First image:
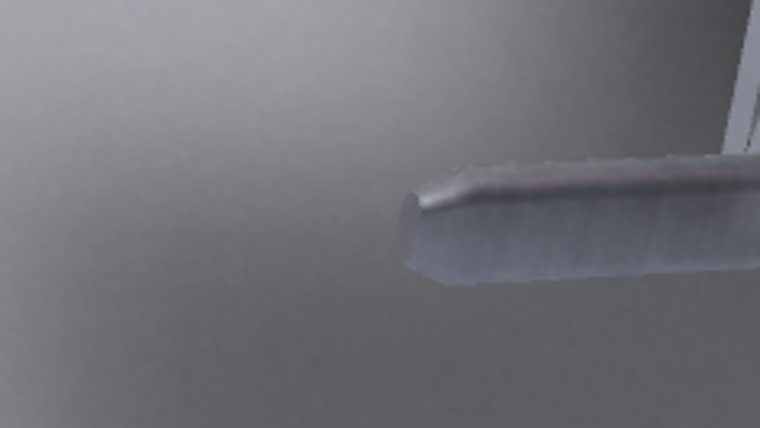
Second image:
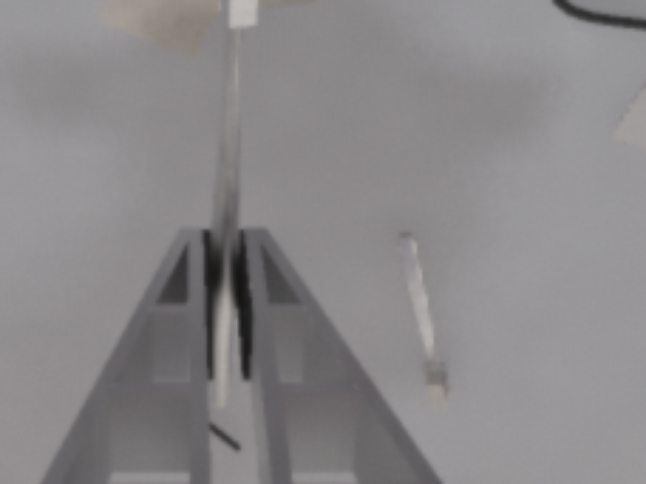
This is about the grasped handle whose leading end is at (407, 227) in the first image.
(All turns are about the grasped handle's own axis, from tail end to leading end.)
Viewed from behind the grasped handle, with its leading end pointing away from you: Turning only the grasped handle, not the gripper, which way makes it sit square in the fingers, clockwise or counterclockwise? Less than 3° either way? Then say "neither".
clockwise
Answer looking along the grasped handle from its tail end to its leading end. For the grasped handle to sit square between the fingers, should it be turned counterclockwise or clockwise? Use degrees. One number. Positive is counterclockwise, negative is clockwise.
-11.0
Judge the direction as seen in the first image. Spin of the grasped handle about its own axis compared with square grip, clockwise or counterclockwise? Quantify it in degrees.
clockwise, 11.0°
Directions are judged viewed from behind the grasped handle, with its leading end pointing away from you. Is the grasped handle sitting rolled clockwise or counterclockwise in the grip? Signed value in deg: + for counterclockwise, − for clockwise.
11.0
